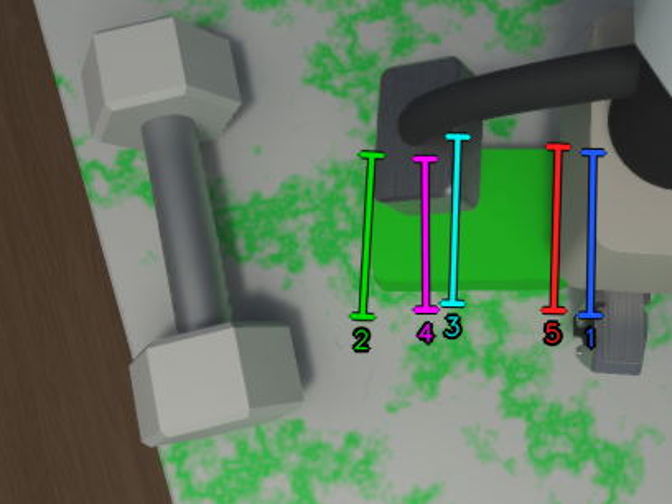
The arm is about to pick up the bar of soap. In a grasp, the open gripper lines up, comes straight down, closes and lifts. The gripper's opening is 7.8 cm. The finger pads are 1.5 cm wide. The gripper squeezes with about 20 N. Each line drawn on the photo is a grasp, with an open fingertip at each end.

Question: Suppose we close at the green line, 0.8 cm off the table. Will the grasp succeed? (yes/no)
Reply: no
